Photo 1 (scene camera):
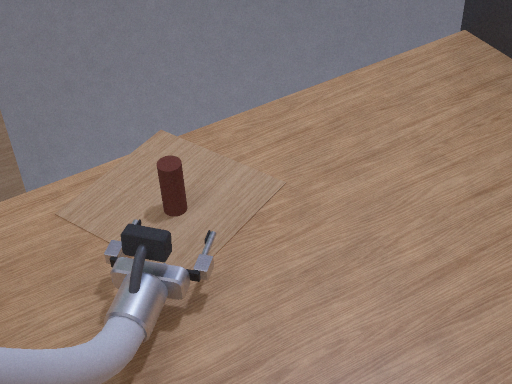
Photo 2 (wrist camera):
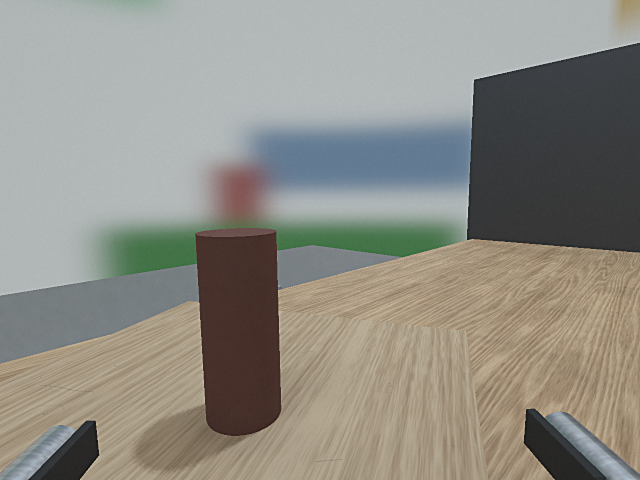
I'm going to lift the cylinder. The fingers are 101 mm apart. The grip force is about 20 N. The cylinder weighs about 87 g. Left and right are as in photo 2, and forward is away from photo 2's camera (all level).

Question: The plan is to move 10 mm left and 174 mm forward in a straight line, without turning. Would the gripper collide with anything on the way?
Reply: Yes.
